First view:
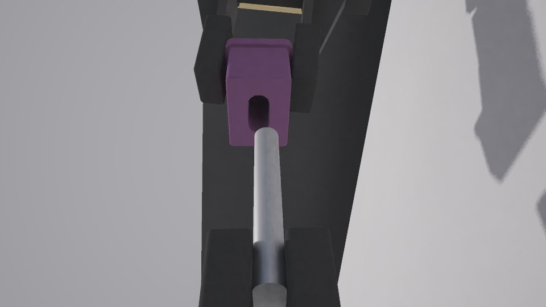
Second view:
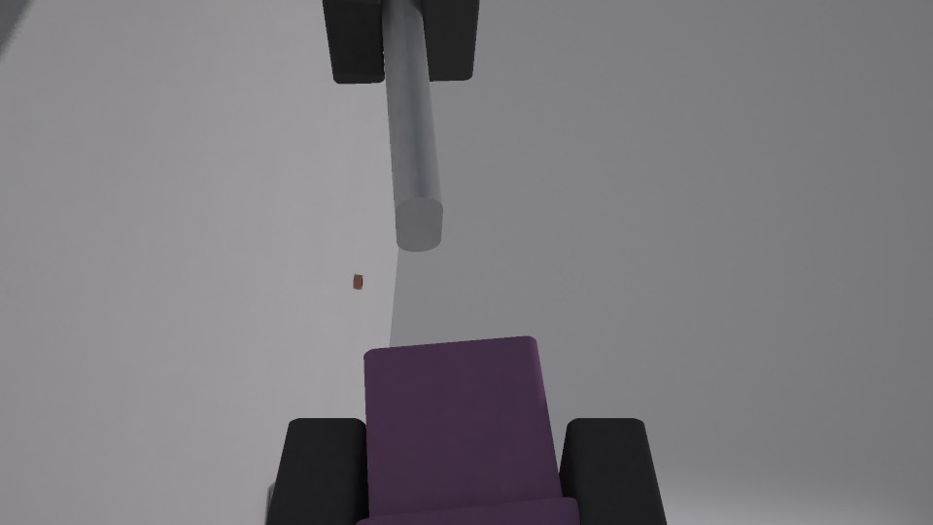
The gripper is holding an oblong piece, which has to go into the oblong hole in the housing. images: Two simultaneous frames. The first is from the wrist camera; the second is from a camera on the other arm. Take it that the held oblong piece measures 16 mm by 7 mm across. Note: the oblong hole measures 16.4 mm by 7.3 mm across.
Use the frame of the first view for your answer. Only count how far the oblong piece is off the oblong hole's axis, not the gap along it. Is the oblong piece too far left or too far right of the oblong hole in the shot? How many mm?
Right, 3 mm

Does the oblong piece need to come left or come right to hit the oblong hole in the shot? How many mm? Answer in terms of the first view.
Left, 3 mm

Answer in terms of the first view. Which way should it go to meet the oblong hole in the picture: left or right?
Left

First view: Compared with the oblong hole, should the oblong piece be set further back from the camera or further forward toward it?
Further back

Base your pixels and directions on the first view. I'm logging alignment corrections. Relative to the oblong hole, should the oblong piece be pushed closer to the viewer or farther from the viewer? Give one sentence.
It should be pushed farther from the viewer.

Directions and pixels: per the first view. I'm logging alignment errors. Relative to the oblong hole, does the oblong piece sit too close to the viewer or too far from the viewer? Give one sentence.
It sits too close to the viewer.
